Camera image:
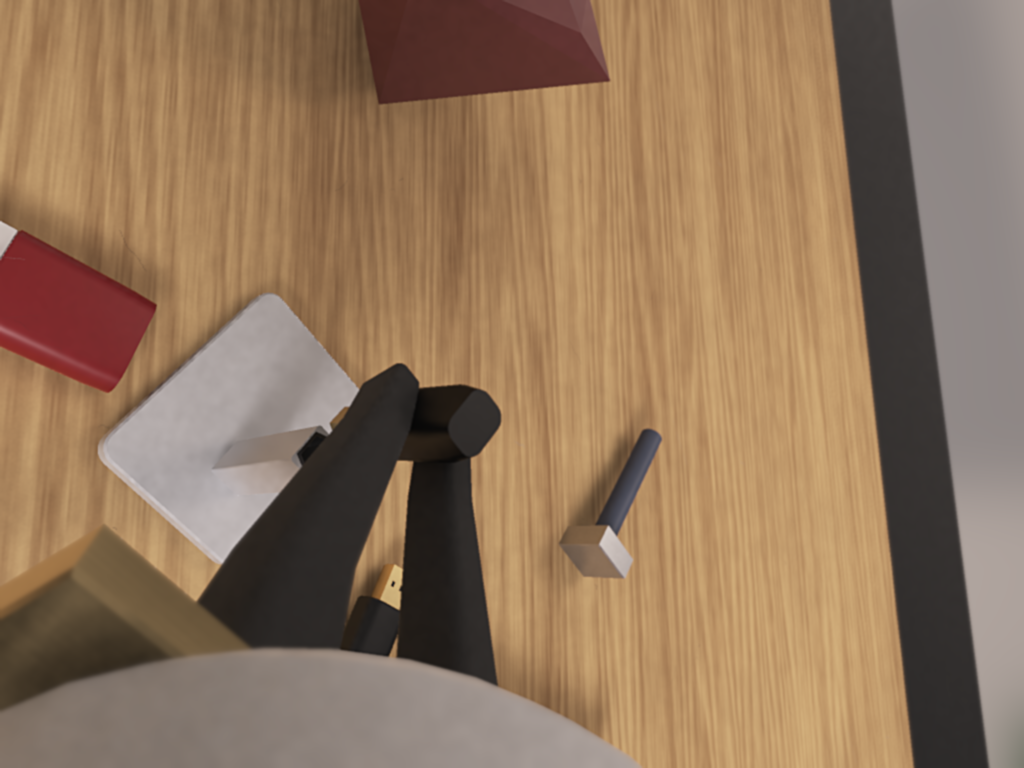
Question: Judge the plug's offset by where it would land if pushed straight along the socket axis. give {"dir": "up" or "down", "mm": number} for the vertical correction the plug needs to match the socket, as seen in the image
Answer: {"dir": "down", "mm": 6.4}

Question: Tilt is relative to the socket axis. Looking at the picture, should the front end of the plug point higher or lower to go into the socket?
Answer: lower

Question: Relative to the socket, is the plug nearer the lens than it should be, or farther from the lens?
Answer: Farther

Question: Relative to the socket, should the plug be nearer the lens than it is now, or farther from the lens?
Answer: Nearer

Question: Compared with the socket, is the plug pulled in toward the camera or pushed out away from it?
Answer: Pushed out

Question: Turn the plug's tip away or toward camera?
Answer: toward

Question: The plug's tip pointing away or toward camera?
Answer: away
